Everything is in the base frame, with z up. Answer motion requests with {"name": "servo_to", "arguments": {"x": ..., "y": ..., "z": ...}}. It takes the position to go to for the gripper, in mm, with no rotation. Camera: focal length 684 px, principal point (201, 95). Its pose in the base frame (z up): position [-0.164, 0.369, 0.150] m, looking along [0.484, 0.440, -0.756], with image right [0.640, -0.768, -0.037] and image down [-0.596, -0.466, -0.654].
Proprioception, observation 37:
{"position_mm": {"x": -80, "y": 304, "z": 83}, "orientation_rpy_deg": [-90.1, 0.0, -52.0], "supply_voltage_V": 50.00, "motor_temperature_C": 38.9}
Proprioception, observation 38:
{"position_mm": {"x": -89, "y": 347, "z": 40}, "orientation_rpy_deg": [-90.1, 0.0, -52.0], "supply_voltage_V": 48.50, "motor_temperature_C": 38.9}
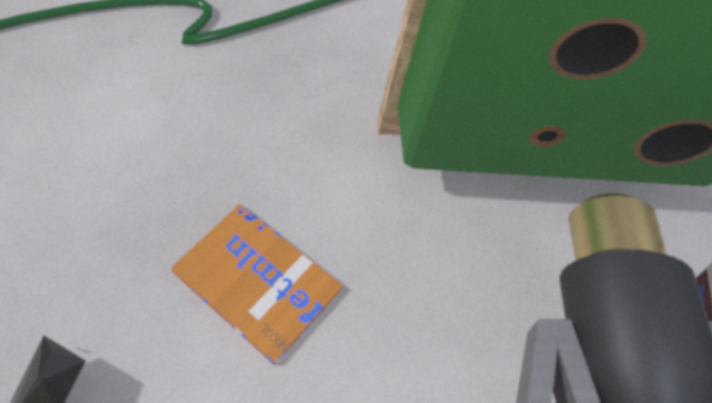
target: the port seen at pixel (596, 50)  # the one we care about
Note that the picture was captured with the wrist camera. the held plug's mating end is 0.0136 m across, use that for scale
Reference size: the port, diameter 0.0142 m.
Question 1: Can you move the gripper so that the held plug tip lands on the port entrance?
{"name": "servo_to", "arguments": {"x": -67, "y": 362, "z": 53}}
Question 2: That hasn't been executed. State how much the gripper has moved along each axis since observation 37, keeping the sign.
{"x": -9, "y": 43, "z": -43}
